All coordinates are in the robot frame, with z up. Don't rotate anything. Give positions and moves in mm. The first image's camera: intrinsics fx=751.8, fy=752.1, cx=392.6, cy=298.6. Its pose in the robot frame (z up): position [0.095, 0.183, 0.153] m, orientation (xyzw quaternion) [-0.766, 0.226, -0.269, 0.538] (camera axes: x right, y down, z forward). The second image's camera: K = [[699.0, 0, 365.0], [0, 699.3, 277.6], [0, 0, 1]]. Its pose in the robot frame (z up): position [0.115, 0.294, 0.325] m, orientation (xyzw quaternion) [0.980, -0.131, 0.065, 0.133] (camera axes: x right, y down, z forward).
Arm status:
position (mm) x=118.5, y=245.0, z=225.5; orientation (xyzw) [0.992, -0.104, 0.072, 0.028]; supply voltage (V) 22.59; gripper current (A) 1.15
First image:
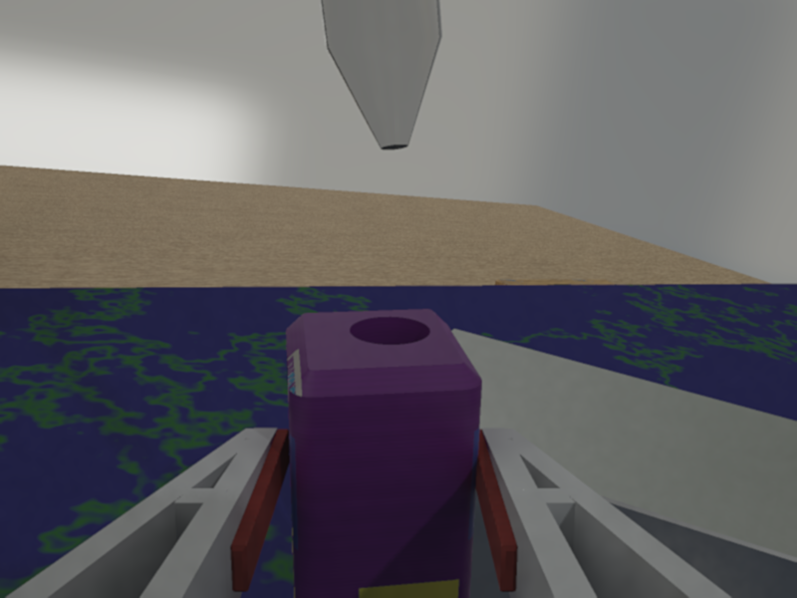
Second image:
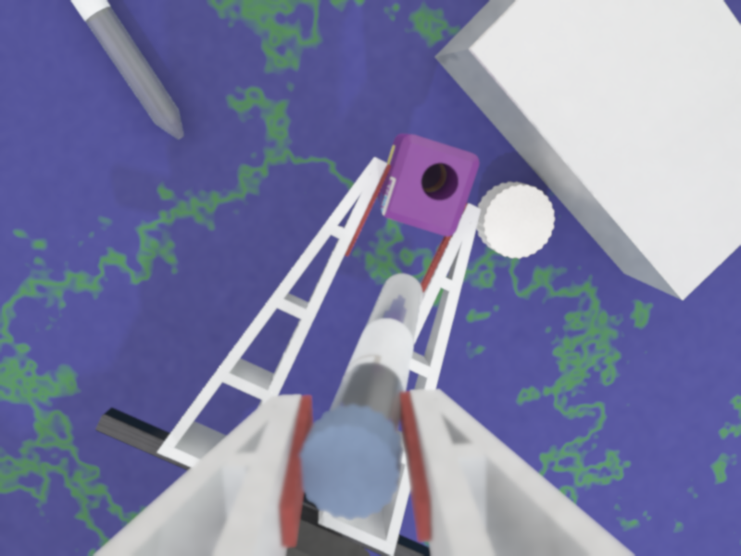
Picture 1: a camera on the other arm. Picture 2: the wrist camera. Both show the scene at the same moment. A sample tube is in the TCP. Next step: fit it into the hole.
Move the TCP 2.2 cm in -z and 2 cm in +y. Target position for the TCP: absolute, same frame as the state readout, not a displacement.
x=118.5, y=265.0, z=203.5
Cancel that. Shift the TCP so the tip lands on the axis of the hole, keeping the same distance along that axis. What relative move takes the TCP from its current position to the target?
x=18.2, y=21.9, z=0.8
